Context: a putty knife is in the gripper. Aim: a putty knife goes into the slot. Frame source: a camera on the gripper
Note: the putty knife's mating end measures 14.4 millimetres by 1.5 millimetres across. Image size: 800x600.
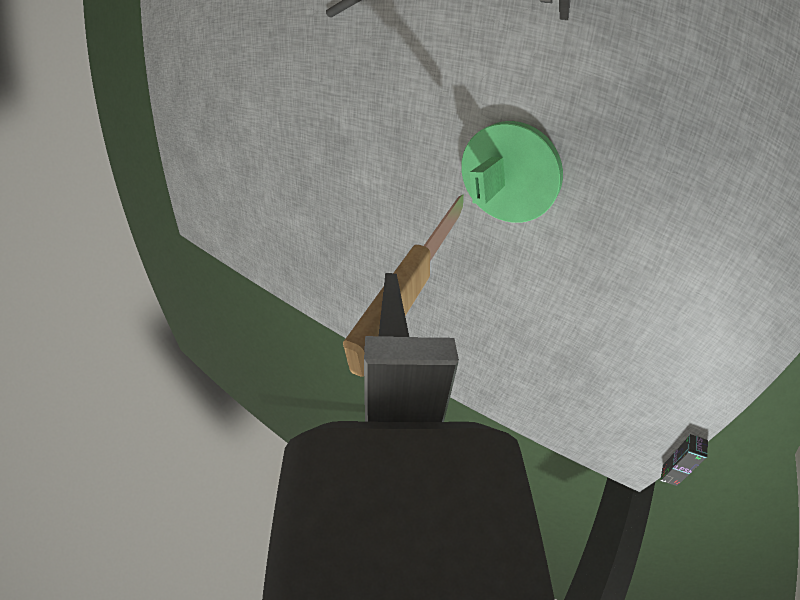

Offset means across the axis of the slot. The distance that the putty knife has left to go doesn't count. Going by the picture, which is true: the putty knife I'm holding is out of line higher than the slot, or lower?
lower

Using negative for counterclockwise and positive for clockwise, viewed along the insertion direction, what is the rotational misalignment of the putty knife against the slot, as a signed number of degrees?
+12°

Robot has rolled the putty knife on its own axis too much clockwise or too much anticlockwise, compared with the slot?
clockwise

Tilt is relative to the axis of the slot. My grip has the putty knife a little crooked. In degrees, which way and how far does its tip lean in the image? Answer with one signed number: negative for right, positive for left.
7°

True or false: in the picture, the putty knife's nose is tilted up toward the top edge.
True

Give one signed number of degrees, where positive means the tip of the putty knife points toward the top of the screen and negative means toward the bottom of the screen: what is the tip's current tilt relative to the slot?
6

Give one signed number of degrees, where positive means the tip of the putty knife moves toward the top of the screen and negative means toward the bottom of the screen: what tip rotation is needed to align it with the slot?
-6

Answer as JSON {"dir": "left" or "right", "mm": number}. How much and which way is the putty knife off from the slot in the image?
{"dir": "left", "mm": 2.5}
